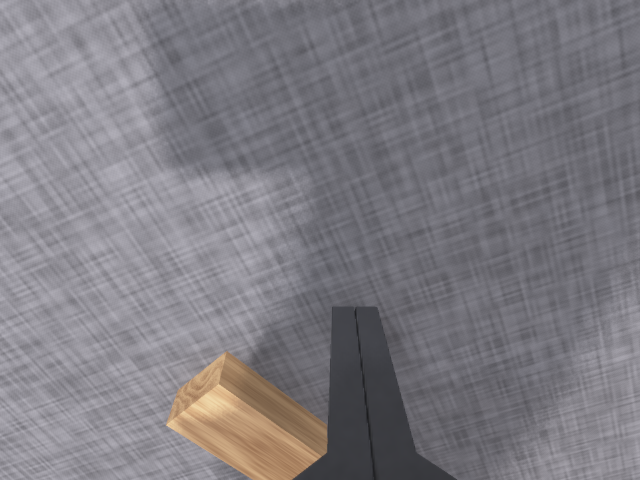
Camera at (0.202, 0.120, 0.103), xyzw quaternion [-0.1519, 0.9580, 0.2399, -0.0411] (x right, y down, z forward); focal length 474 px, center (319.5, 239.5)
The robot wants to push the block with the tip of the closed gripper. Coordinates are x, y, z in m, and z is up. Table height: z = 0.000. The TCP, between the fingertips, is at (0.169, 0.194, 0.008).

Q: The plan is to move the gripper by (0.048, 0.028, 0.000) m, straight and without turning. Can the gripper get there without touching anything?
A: No
